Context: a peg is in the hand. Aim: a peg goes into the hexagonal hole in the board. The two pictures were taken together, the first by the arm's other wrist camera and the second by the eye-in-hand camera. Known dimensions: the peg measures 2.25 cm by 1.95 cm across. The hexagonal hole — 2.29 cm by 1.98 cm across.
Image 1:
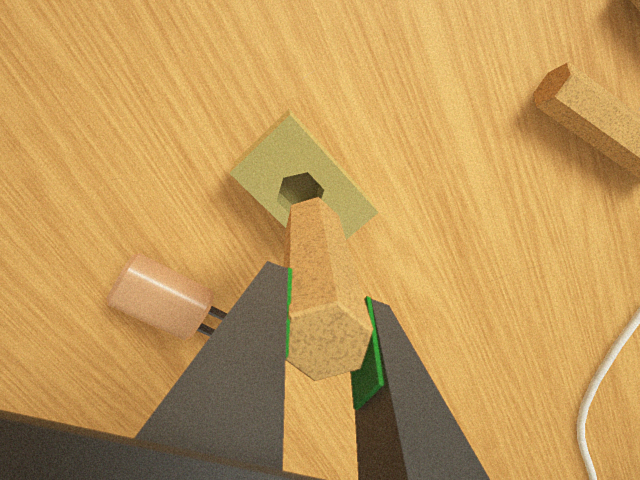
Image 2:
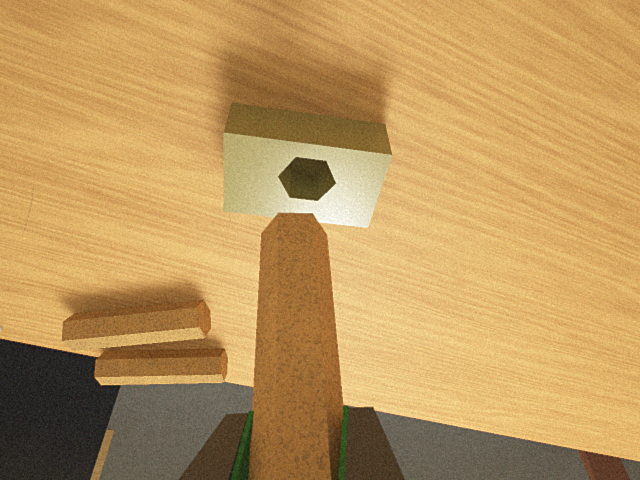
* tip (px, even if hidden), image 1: (311, 222)
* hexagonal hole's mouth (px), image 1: (300, 195)
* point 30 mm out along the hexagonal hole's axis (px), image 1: (303, 218)
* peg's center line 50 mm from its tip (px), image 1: (318, 277)
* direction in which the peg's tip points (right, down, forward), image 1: [-0.05, -0.38, 0.92]
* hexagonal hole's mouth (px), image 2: (307, 180)
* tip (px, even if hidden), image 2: (294, 232)
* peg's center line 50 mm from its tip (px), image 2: (297, 366)
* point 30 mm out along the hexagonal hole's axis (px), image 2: (306, 234)
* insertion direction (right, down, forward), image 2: [-0.01, -0.72, 0.69]
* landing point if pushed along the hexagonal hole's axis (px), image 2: (296, 180)
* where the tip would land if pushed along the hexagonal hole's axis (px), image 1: (307, 200)
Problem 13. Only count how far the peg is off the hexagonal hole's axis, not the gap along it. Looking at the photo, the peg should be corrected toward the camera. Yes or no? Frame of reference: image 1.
Yes
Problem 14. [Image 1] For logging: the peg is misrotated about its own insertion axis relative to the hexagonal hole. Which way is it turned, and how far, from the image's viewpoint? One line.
counterclockwise 4 degrees
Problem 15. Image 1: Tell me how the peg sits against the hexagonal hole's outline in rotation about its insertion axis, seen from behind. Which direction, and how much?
Counterclockwise, 4 degrees
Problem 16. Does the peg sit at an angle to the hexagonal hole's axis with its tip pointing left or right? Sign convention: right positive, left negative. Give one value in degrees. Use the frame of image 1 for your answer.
+1
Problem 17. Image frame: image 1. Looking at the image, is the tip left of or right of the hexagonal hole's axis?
right
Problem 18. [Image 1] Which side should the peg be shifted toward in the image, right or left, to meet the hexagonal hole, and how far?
Left, 3.0 mm
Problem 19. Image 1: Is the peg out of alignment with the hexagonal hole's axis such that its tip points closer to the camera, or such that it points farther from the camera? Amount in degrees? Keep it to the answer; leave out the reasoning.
farther, 2 degrees
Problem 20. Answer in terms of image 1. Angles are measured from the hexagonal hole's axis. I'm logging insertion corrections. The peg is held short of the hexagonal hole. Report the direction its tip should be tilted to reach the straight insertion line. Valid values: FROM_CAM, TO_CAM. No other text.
TO_CAM
